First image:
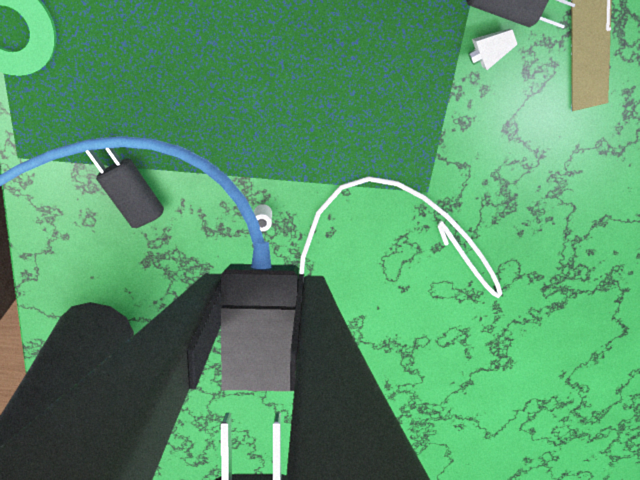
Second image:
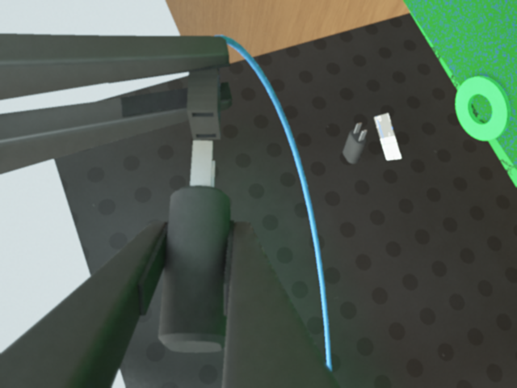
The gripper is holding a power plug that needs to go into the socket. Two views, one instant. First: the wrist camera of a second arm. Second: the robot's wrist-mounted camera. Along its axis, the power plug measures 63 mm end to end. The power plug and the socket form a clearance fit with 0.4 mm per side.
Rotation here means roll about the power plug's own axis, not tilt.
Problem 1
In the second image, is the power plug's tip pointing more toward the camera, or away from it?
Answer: away
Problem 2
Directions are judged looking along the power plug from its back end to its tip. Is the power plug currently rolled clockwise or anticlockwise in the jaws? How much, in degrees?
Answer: 0.0°
